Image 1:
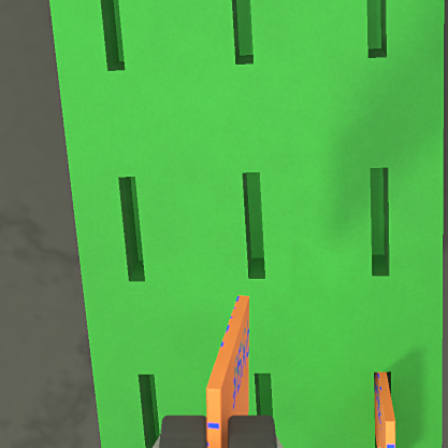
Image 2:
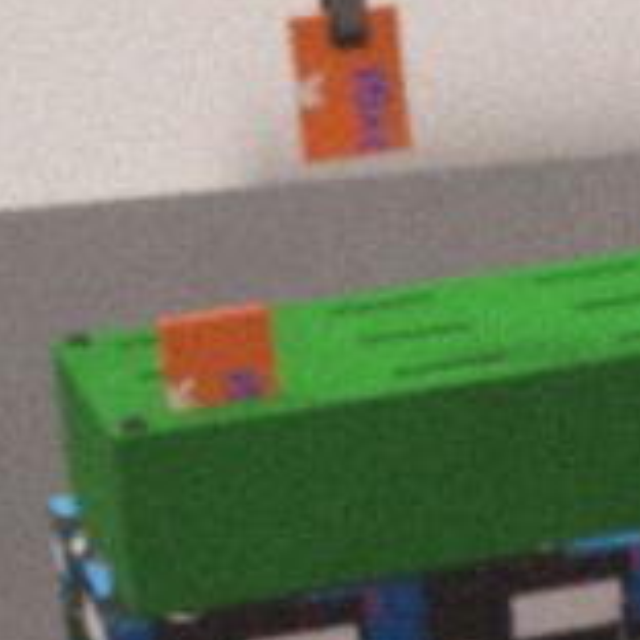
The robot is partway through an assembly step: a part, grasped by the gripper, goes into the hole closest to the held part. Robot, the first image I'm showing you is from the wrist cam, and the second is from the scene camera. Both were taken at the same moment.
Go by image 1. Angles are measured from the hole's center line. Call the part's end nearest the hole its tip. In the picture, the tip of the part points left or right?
right

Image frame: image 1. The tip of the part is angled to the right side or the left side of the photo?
It is angled to the right side.

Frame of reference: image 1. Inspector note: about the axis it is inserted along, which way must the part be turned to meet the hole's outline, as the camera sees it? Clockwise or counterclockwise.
counterclockwise

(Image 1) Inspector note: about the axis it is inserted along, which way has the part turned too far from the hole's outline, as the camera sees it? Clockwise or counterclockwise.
clockwise

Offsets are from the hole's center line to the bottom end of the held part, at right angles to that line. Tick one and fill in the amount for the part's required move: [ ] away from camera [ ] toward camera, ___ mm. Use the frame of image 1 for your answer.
Toward camera, 9 mm

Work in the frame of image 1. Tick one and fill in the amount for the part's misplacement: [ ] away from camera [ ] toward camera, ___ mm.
Away from camera, 9 mm

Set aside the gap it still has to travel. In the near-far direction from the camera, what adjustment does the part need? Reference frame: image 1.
Move it nearer the camera.

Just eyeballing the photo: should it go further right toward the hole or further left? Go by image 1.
It should go further left.

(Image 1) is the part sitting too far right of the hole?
yes

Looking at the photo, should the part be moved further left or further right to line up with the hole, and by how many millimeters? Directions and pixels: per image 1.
Further left, 2 mm
